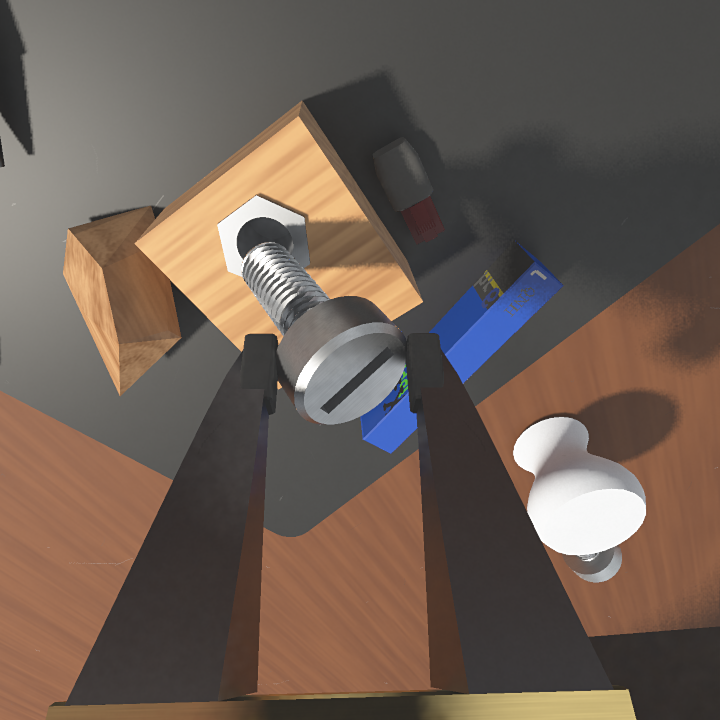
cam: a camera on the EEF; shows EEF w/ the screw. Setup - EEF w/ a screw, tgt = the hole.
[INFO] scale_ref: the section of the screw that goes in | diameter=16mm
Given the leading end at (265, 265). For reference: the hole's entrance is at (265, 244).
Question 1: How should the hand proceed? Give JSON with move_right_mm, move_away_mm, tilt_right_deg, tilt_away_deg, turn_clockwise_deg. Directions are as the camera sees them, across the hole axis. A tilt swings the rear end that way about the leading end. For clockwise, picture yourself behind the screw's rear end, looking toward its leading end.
{"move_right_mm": -1.4, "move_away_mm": -3.1, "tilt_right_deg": -29, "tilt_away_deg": -1, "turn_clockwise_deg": 0}
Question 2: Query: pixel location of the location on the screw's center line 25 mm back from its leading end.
(302, 311)
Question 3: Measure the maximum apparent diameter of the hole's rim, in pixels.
58
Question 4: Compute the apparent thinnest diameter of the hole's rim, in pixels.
52
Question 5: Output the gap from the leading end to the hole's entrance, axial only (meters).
0.0076
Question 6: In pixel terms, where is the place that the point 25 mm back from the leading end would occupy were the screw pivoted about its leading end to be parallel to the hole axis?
(256, 303)
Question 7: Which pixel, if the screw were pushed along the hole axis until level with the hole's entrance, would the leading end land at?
(267, 255)
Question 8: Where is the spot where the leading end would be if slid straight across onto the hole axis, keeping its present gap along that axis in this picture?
(262, 254)
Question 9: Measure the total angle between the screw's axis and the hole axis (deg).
28.7
